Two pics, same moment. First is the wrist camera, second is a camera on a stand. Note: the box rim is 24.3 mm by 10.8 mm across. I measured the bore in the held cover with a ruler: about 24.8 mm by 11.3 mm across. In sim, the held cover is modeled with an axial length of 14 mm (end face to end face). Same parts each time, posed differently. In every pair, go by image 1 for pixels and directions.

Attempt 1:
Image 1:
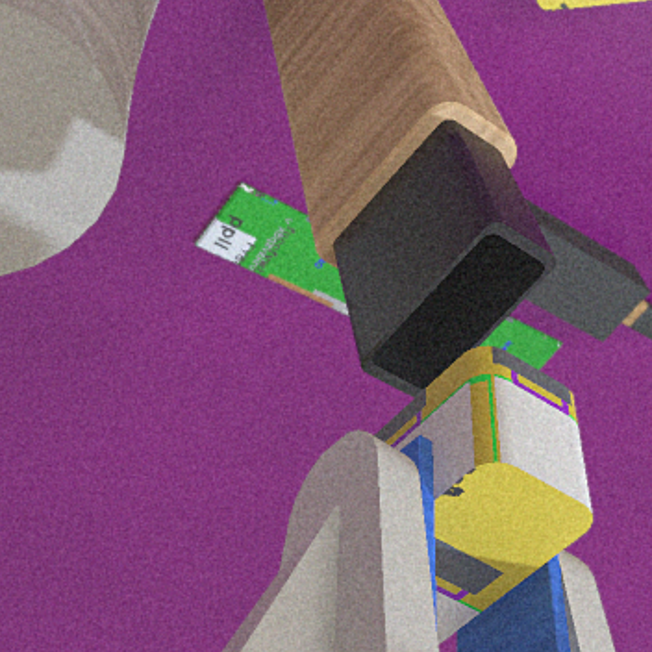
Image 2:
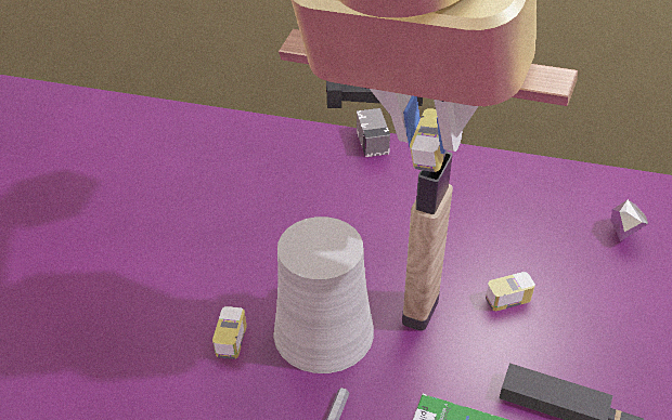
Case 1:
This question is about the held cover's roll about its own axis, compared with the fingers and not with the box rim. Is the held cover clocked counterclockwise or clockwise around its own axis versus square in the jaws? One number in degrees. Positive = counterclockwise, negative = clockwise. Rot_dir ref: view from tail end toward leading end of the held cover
3
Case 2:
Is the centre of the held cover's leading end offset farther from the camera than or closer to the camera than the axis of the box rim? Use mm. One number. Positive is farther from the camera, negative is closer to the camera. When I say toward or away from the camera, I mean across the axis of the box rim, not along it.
3
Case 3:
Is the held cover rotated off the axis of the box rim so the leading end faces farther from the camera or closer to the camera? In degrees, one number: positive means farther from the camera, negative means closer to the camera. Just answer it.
0
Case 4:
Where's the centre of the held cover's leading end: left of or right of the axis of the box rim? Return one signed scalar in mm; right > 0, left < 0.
-5
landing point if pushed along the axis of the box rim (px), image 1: (421, 349)
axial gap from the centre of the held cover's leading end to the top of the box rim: 14 mm

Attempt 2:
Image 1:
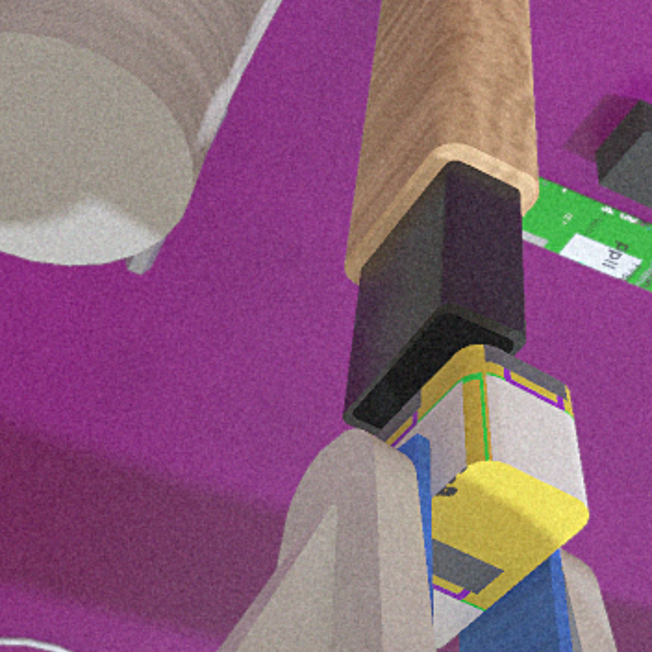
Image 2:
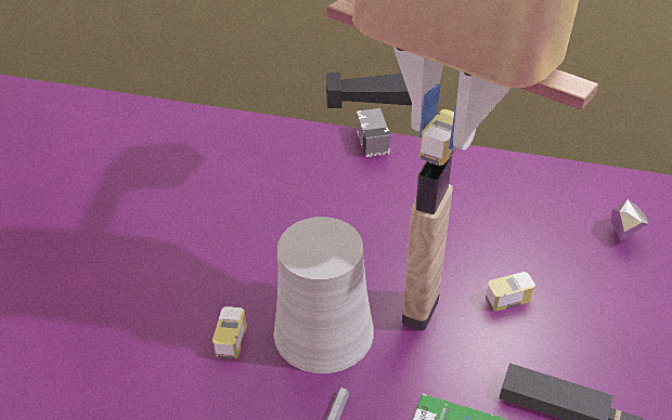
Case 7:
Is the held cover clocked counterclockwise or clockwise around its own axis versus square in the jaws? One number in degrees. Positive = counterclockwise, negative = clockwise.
6
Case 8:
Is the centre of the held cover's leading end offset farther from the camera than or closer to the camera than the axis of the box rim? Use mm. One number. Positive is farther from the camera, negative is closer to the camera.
-2
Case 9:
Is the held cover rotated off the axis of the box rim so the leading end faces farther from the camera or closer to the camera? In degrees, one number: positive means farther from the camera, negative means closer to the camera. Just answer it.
5
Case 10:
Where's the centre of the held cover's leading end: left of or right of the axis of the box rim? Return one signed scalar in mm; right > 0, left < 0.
2
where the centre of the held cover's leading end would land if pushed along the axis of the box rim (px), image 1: (450, 372)
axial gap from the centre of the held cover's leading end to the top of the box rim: 9 mm

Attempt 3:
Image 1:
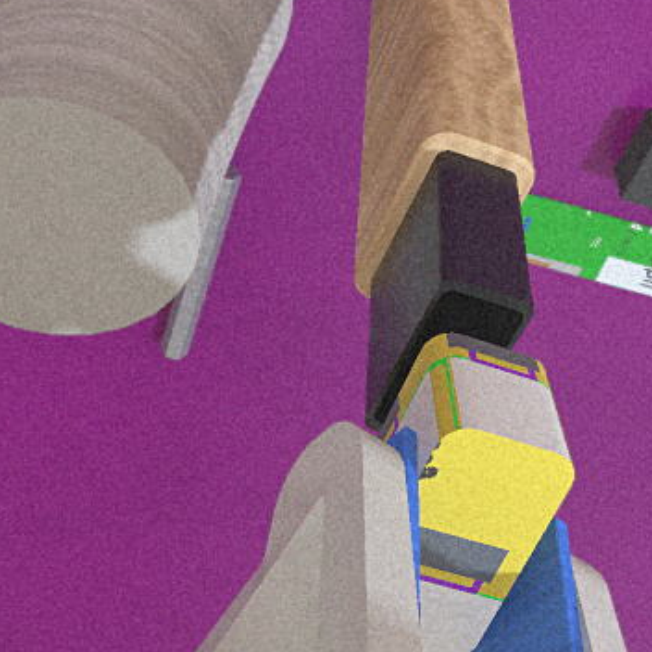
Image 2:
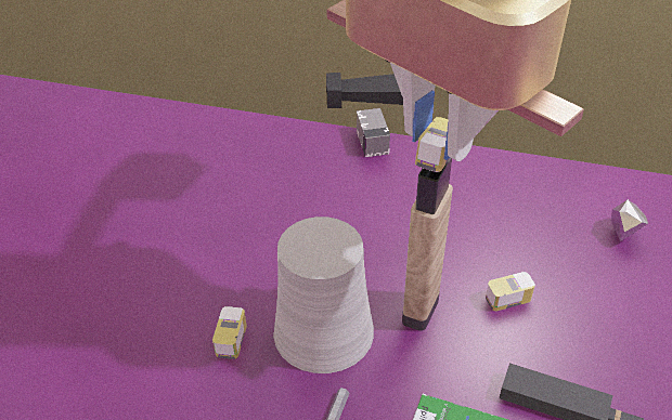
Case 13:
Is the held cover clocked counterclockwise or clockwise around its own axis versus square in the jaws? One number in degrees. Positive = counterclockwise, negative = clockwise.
17
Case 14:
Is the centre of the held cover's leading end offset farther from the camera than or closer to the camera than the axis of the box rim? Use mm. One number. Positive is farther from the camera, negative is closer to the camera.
3
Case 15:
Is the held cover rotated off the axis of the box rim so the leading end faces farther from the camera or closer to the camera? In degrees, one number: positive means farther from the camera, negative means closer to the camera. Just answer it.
8
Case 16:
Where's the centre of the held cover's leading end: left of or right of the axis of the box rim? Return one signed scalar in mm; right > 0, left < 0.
-1
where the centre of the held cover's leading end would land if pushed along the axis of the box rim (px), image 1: (438, 387)
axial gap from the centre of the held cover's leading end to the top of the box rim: 8 mm

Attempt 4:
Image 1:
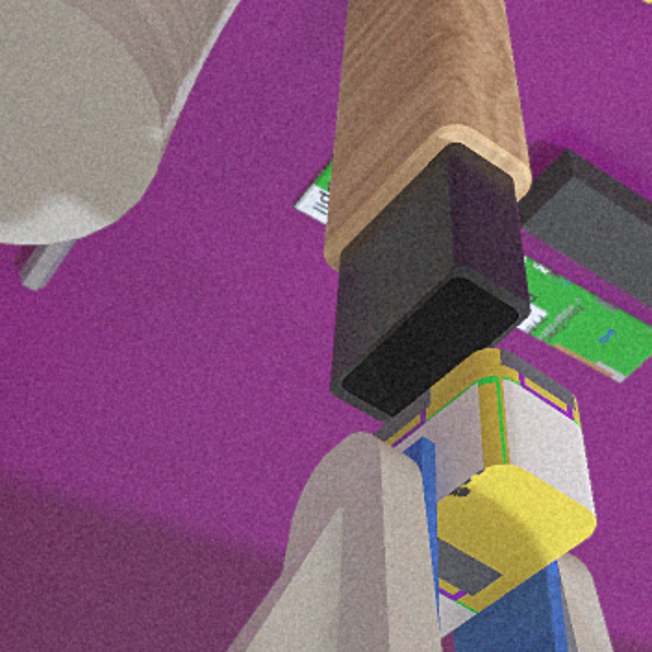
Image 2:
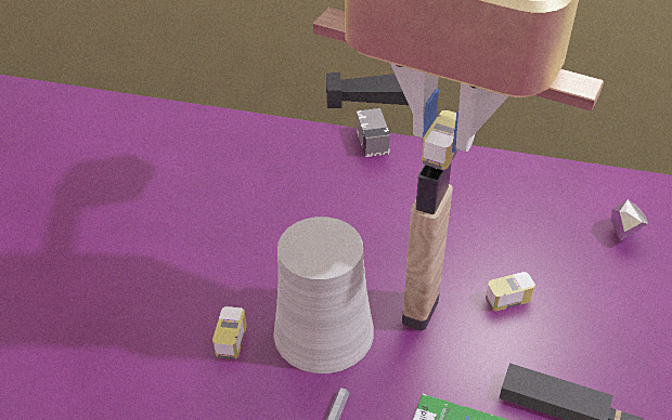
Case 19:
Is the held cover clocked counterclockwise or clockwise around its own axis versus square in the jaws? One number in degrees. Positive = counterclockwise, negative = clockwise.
0
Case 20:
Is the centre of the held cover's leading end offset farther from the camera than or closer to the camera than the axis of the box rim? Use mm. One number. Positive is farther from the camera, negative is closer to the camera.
2
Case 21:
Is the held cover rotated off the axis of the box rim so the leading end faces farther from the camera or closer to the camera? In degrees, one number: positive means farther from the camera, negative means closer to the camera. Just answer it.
0
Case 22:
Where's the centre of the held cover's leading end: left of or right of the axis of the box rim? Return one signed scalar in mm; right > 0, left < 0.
2
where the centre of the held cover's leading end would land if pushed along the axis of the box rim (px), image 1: (446, 366)
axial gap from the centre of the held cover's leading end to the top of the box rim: 10 mm
